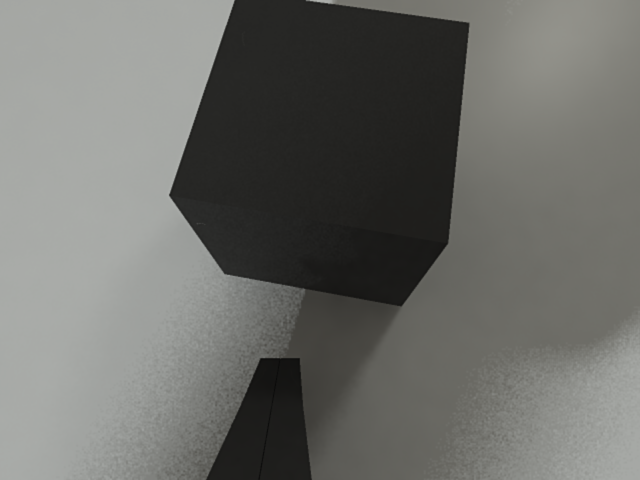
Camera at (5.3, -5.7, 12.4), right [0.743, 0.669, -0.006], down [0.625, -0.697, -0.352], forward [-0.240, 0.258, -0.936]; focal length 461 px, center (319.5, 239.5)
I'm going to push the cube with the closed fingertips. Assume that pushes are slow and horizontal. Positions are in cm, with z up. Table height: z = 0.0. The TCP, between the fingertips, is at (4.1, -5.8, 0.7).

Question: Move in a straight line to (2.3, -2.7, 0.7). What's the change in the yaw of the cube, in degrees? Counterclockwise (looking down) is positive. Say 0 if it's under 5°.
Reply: 0
